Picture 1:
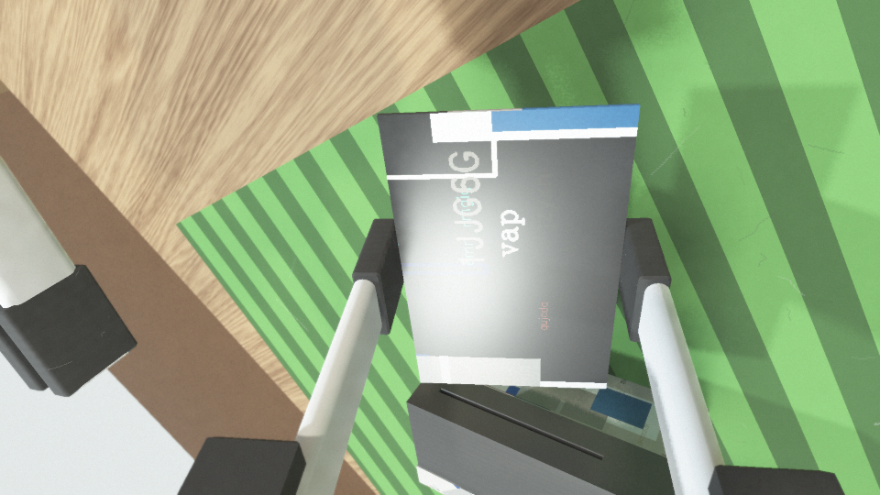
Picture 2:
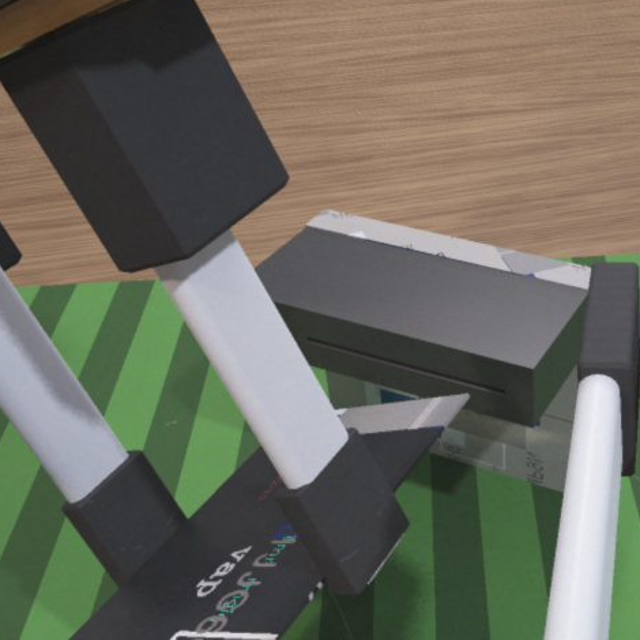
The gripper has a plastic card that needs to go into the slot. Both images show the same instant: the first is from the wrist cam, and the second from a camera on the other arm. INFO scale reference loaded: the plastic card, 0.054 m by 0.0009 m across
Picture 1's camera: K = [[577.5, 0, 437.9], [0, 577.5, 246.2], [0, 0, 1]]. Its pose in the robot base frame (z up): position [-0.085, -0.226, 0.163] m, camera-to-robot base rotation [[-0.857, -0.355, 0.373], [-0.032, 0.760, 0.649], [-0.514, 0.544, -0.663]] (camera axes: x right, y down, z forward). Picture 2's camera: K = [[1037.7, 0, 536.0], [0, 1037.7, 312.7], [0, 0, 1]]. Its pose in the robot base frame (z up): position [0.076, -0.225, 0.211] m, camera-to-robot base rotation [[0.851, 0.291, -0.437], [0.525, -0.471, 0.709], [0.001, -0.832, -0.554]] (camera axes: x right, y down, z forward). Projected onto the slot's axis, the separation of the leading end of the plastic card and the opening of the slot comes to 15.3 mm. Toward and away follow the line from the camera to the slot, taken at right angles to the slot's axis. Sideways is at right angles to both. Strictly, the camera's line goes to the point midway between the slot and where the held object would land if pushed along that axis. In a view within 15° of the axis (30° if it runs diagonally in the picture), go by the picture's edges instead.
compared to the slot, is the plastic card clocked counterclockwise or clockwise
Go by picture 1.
counterclockwise

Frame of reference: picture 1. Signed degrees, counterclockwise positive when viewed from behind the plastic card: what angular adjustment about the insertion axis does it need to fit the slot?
-24.2

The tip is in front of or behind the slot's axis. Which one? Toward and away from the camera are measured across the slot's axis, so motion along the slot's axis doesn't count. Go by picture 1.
behind

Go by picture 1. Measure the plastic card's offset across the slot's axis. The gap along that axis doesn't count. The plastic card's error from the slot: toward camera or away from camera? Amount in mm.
Away from camera, 1.5 mm.
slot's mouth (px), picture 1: (515,421)
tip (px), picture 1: (511,384)
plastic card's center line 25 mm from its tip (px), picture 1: (509,323)
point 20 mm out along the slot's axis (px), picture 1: (514,378)
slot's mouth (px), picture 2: (402,365)
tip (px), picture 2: (375,406)
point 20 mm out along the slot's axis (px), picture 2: (358,413)
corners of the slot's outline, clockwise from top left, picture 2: (310,338), (499,389), (500,393), (311,342)
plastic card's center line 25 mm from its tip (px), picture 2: (314,474)
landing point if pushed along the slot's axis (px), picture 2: (408,369)
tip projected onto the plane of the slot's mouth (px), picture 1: (512,417)
